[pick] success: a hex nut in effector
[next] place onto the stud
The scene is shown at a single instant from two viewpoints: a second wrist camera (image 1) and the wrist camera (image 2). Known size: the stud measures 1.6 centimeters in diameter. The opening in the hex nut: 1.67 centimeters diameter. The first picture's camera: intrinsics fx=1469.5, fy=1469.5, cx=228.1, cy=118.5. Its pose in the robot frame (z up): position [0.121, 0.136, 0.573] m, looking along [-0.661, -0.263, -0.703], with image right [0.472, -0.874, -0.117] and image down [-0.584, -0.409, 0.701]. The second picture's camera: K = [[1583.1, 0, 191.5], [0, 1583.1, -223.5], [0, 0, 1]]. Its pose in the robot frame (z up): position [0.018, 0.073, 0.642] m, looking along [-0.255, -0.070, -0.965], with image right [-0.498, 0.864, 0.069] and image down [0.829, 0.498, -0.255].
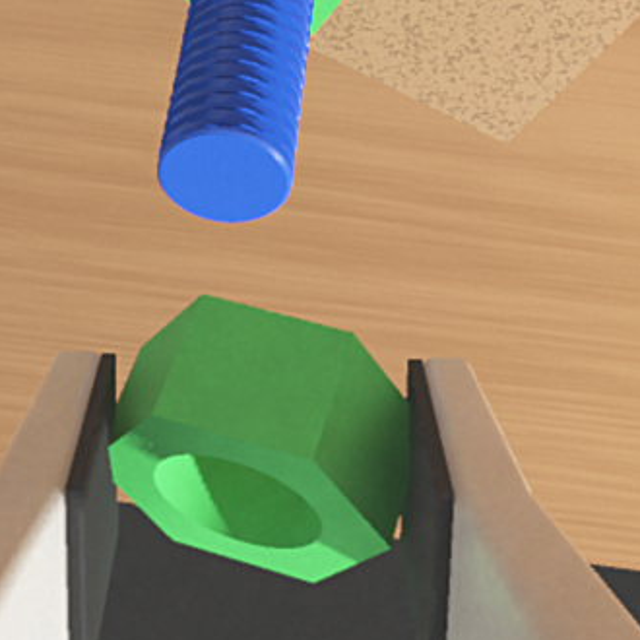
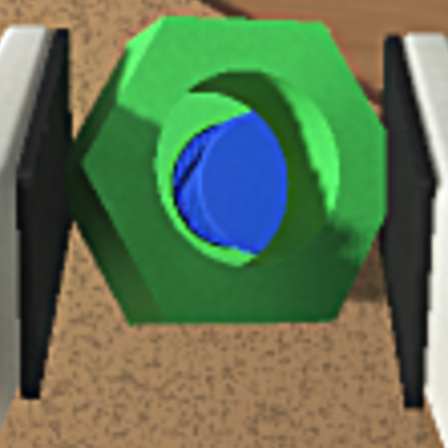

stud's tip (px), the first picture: (223, 180)
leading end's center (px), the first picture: (280, 381)
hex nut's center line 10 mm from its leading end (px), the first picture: (249, 469)
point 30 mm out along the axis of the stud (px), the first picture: (186, 402)
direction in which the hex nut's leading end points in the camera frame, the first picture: [0.32, -0.73, 0.60]
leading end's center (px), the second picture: (204, 181)
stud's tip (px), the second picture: (266, 182)
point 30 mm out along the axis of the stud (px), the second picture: (303, 179)
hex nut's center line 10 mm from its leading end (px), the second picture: (236, 170)
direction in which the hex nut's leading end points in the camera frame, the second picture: [-0.28, 0.33, 0.90]
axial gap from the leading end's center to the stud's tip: 26.7 mm
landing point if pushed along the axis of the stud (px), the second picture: (185, 183)
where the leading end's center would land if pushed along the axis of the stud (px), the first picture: (302, 184)
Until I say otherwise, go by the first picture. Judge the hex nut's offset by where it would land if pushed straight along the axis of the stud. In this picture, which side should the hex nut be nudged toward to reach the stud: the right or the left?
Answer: It should be nudged toward the left.
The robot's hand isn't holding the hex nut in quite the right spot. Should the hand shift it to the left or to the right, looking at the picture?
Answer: It should shift it to the left.
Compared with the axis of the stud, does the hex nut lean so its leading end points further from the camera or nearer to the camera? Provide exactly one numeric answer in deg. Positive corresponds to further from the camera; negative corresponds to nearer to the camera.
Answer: -6
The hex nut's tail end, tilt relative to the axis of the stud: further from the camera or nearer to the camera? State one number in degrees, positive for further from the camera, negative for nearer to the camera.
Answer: 6
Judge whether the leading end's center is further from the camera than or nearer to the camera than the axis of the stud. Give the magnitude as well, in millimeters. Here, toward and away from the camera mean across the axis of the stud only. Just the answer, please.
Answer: nearer, 1.0 mm
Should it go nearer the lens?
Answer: No
